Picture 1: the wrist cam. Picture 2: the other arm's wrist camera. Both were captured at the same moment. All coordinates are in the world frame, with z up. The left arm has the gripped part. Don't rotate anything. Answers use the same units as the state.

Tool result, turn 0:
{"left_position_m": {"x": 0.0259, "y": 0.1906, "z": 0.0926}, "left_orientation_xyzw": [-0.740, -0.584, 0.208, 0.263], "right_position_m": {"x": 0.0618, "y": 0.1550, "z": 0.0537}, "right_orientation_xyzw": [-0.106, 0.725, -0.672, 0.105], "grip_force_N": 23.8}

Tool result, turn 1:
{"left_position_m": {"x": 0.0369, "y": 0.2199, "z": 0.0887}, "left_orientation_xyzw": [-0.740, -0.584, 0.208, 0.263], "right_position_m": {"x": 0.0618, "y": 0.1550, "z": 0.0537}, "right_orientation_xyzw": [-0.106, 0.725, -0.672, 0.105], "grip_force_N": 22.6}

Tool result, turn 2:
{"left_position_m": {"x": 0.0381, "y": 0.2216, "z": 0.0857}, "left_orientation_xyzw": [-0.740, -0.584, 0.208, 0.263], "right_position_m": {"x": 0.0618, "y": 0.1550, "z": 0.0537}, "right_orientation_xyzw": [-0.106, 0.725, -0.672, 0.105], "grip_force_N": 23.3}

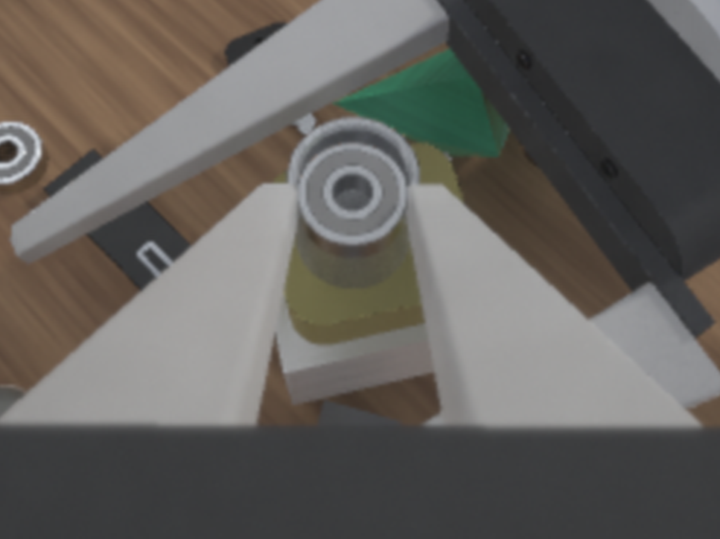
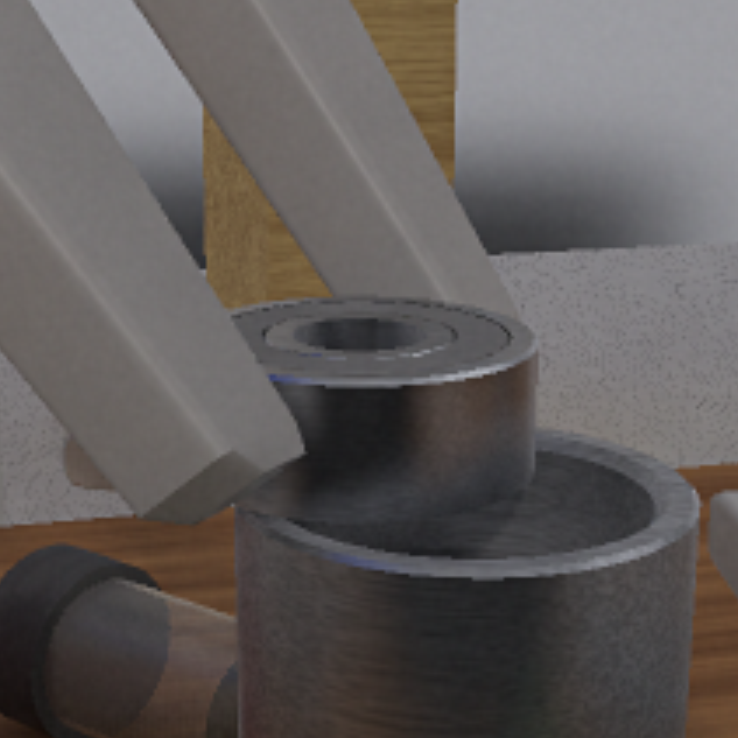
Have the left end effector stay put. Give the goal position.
{"x": 0.0381, "y": 0.2216, "z": 0.0857}

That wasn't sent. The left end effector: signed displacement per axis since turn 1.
{"x": 0.0012, "y": 0.0017, "z": -0.0030}

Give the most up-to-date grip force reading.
23.3 N

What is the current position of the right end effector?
{"x": 0.0618, "y": 0.1550, "z": 0.0537}
